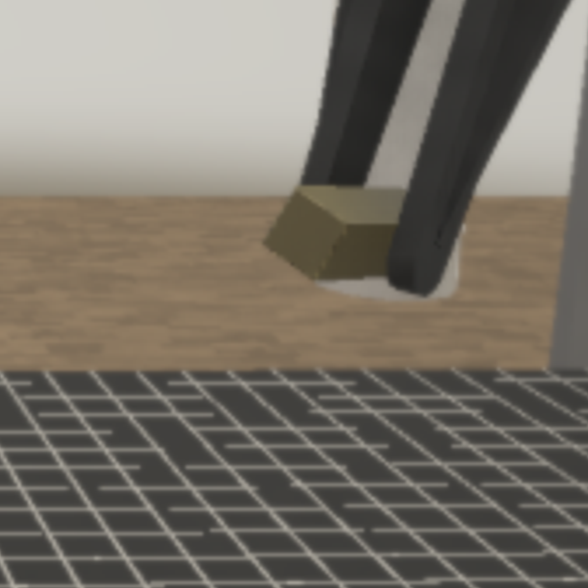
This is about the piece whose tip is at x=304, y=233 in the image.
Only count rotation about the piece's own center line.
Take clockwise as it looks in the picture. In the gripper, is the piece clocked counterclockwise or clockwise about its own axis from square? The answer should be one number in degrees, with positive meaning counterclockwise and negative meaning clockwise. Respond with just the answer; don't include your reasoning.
-22
